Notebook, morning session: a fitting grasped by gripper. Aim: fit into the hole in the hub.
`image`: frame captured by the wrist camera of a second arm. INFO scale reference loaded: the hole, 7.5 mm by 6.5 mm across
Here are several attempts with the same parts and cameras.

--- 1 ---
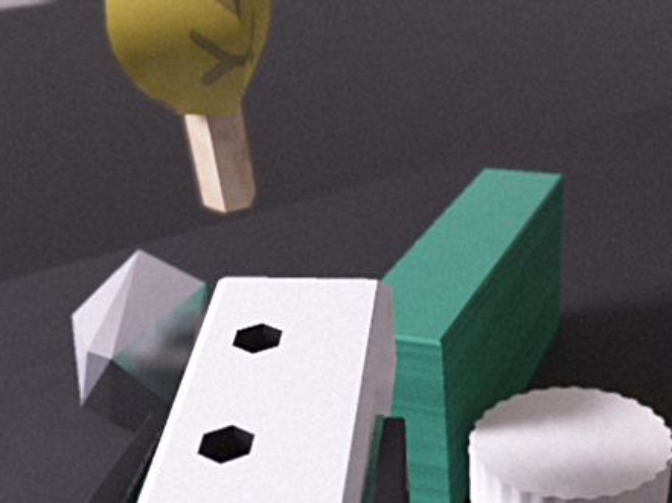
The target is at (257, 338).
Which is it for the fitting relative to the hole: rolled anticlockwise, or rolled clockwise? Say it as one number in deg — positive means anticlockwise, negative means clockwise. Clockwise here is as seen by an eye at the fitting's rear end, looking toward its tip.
0.0

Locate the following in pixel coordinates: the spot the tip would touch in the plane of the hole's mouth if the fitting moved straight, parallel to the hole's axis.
(257, 338)

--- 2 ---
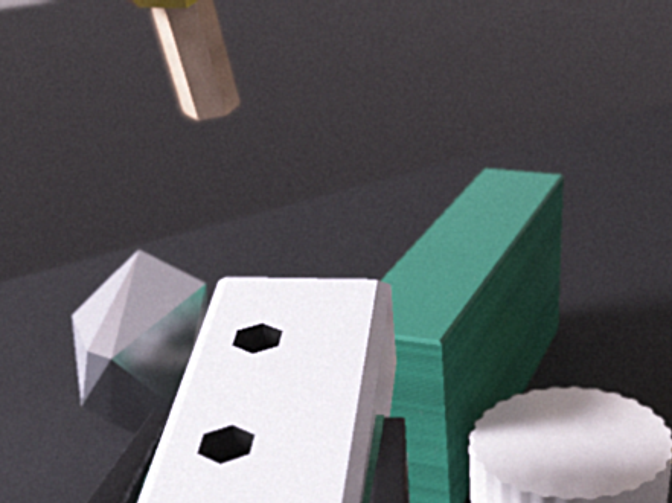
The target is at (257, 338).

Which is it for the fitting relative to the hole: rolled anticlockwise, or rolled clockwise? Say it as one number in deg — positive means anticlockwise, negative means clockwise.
-18.3

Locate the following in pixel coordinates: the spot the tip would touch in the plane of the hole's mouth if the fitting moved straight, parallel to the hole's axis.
(256, 331)

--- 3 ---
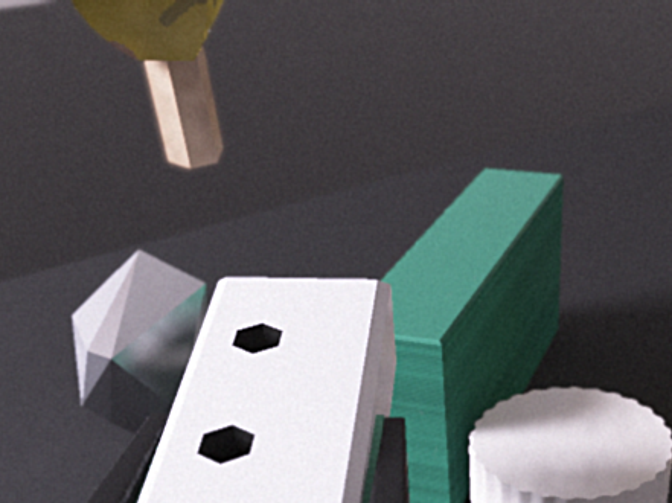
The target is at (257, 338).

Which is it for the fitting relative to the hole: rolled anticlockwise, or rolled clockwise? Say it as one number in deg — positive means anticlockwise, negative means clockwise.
0.8

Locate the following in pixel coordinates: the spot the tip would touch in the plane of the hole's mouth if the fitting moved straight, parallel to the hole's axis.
(238, 350)

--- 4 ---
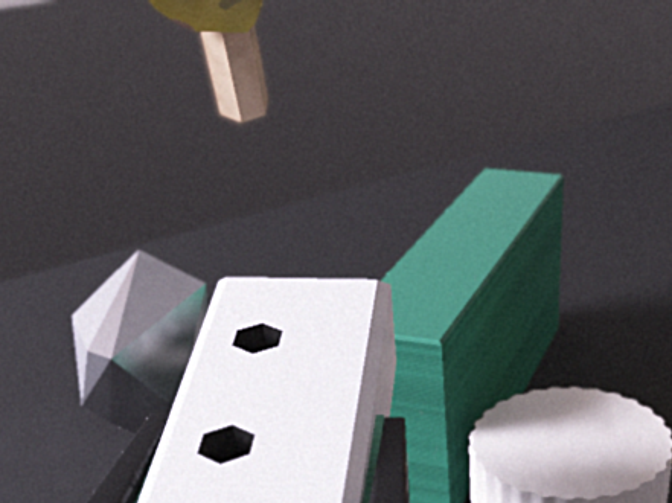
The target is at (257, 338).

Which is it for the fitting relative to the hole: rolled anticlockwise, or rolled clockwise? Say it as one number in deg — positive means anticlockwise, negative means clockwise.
1.1

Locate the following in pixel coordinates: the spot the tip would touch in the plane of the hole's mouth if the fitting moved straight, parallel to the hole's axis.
(276, 290)

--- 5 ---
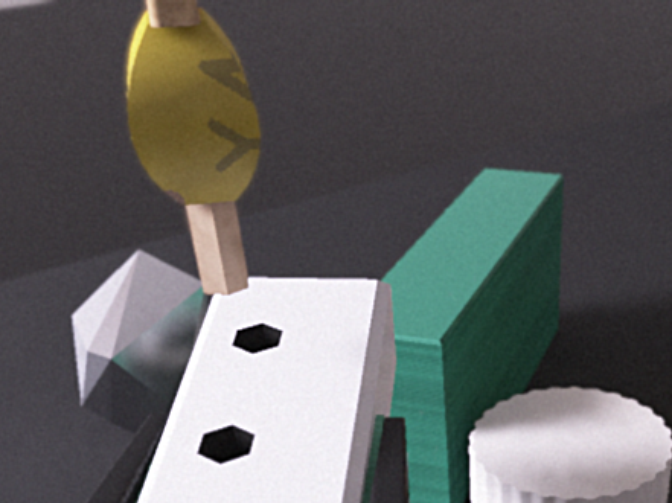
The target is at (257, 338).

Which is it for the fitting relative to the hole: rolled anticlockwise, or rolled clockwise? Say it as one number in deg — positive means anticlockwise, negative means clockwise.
16.1

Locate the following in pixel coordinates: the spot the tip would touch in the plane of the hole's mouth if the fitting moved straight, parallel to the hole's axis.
(240, 353)
